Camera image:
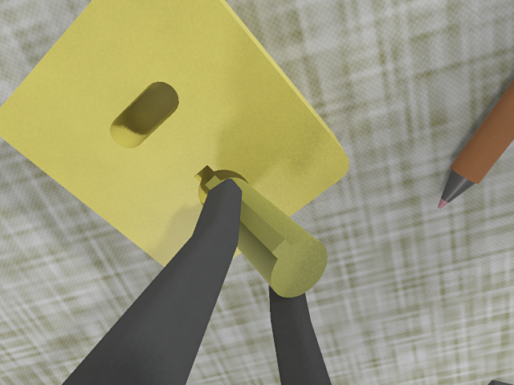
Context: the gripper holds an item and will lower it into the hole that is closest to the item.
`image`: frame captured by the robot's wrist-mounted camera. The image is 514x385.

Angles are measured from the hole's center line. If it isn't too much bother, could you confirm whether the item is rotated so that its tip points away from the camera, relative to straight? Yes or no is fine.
Yes
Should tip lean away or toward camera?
toward
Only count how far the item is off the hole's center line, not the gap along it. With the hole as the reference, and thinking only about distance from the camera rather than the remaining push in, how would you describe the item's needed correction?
Further from the camera
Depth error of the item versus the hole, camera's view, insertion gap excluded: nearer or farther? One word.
nearer
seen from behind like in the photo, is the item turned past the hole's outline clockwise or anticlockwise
clockwise
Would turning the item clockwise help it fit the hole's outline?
No.
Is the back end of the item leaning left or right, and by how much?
Right, 26.6°
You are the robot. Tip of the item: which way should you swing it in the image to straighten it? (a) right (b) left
a
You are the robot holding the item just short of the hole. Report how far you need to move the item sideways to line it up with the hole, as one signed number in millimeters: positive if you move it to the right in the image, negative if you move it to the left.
-2.1 mm
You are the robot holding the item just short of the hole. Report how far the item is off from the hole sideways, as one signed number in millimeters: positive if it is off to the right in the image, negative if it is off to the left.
+2.1 mm
